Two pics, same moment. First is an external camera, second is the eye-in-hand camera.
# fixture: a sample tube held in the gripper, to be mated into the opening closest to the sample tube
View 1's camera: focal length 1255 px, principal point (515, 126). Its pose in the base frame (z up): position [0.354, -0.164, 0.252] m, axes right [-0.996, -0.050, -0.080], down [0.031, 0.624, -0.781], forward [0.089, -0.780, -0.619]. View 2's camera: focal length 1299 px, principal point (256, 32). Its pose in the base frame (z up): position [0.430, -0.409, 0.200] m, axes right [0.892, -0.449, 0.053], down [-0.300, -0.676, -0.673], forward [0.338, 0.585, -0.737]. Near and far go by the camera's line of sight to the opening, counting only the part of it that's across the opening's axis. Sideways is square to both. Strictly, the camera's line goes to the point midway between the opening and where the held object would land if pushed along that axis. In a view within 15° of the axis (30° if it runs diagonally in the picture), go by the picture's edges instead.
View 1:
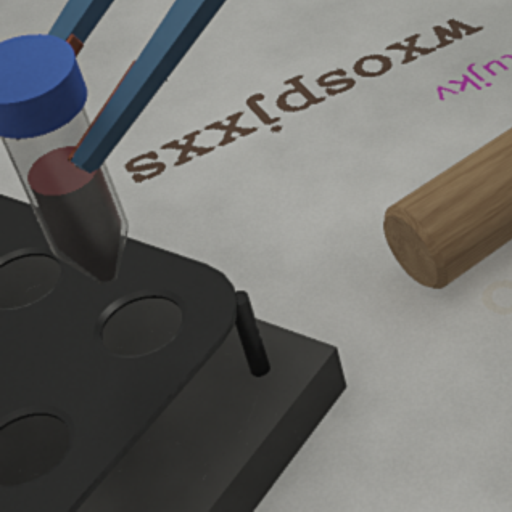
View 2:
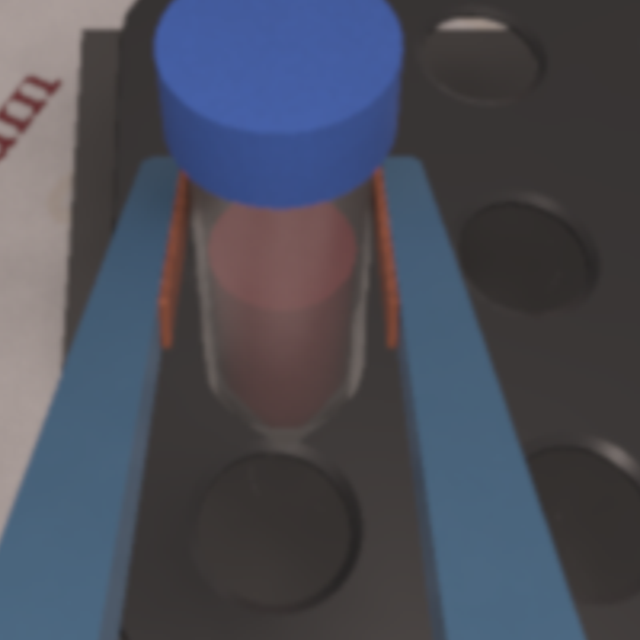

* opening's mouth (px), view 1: (140, 322)
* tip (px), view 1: (107, 278)
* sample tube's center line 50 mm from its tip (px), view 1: (39, 113)
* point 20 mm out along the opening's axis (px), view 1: (116, 261)
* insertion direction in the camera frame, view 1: [0.08, 0.78, 0.62]
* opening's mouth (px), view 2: (274, 522)
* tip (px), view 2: (285, 428)
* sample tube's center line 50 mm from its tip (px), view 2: (280, 138)
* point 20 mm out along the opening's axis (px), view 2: (286, 451)
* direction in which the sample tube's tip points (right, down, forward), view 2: [0.03, 0.72, 0.70]
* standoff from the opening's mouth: 17.9 mm
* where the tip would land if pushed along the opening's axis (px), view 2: (275, 493)
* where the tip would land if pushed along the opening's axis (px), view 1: (129, 332)
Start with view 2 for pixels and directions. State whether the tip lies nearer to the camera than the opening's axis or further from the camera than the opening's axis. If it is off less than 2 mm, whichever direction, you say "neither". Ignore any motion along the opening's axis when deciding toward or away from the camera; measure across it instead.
further
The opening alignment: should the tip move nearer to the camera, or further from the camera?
nearer
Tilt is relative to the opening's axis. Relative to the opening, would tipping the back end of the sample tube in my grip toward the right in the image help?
Yes
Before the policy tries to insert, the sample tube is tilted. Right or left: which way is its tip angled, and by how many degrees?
Right, 5 degrees
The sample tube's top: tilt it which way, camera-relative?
Toward the camera.
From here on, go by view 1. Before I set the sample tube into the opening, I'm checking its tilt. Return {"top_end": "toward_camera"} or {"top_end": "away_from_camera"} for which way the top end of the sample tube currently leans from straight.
{"top_end": "toward_camera"}
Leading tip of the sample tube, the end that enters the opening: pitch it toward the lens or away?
Toward the lens
